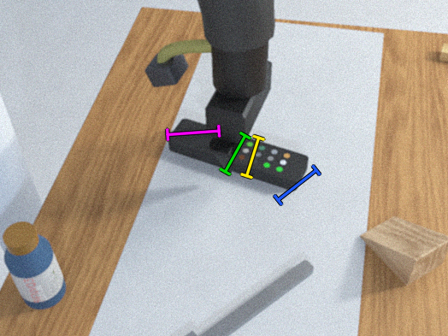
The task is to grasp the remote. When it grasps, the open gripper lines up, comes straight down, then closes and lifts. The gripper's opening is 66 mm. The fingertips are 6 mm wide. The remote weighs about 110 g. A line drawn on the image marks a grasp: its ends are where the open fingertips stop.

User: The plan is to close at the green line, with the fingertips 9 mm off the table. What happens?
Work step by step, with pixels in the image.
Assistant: Open fingertips: (225, 171) and (245, 135)
Way in: clear.
The fingers overlap it by 9 mm from their tips.
Width at the pads: 44 mm
Once gripped, the pads press on it head-on.
Weight: about 110 g
Center of mass: (236, 153), 2 mm horizontally from the middle of where it's gripped
The pads can hold that.
Answer: It's held firmly, and lifts cleanly.
